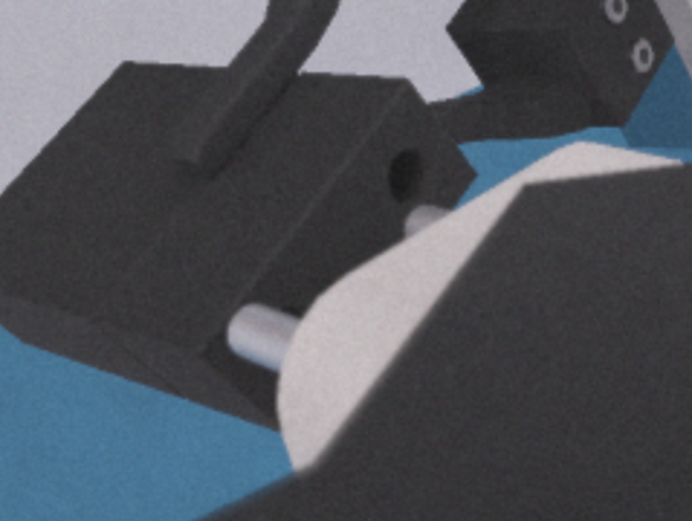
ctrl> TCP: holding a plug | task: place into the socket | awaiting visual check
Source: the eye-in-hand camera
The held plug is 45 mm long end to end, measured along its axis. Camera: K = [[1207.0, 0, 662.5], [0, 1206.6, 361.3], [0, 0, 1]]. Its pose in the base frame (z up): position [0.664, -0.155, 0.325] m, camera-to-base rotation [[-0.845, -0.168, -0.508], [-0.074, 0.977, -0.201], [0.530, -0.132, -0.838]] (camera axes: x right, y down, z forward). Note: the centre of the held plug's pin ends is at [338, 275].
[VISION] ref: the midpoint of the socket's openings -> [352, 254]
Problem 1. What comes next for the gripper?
Tilt the plug's tail end 5 deg toward the top of the picture and 3 deg nearer to the camera, pivoting on its leading end. Twist it 23 deg anticlockwise, as seen from its tail end. Shift the plug 2 mm toward the top of the picture and 5 mm further from the camera. Then push it straight in.
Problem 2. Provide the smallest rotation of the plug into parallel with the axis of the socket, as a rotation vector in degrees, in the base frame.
[4, 3, 1]
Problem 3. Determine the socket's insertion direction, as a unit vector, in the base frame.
[0.40, -0.23, -0.89]
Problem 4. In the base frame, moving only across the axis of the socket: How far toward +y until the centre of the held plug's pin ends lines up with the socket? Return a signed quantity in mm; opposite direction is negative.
-2
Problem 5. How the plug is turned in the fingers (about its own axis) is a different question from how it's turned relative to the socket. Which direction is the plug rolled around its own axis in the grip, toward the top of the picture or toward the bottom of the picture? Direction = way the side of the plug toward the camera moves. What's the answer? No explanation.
up
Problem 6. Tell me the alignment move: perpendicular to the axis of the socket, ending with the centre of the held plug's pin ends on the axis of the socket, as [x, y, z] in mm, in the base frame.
[-4.1, -2.4, -1.2]
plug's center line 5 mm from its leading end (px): [378, 288]
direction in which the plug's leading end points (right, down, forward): [-0.80, -0.26, 0.54]
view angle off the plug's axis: 42 deg
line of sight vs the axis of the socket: 39 deg
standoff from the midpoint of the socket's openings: 4 mm
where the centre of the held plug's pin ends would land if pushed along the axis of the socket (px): [307, 268]
